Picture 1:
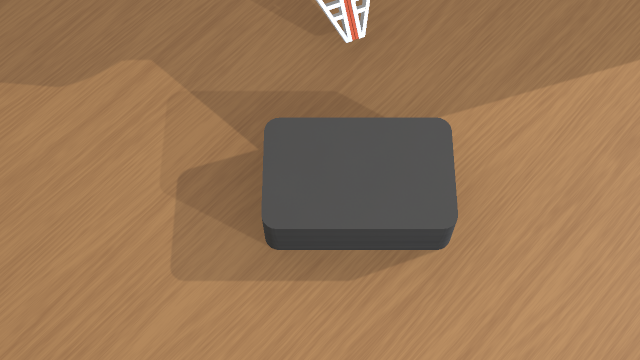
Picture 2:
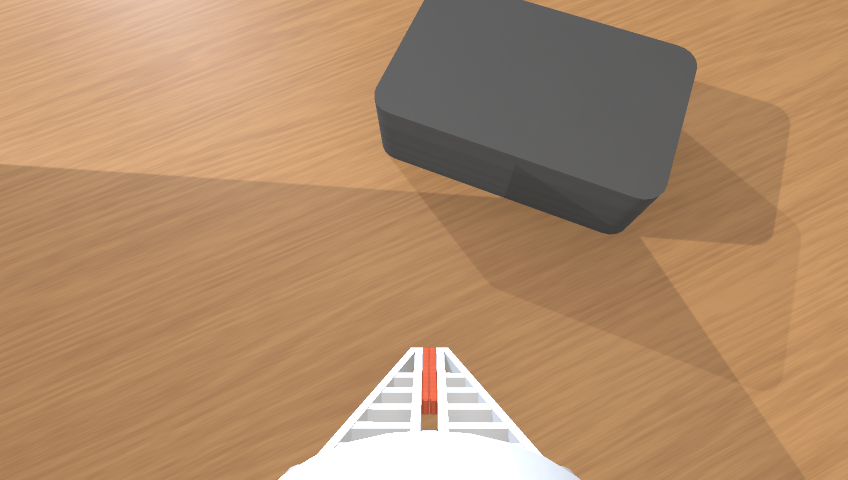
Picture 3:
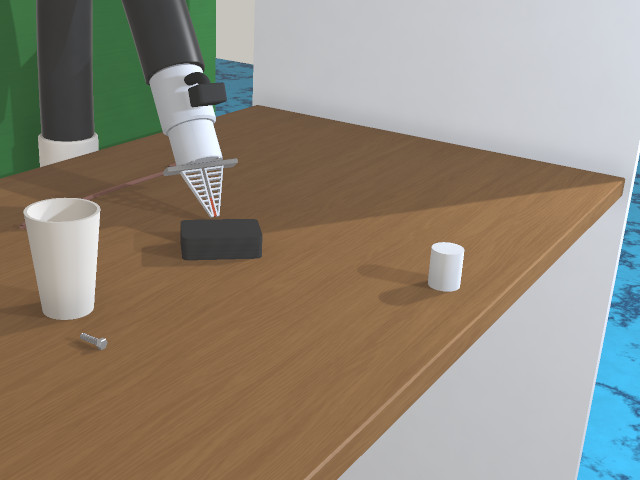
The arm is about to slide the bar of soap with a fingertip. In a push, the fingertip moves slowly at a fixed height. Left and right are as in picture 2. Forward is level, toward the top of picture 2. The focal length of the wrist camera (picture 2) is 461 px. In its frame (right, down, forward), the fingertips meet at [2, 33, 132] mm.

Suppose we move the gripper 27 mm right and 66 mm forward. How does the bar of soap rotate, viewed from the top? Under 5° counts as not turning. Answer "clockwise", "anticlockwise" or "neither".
neither

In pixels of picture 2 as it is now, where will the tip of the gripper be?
[509, 153]
